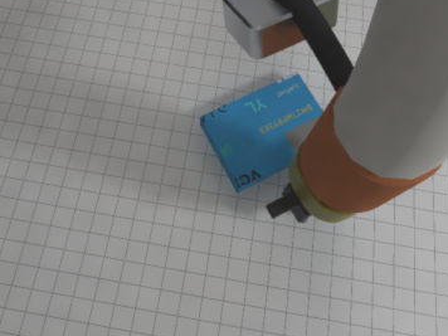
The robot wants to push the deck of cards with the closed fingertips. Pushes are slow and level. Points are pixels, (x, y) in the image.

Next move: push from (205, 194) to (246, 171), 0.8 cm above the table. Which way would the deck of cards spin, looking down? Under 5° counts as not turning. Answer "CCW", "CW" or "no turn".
CCW

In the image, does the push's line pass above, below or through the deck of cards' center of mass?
Below it
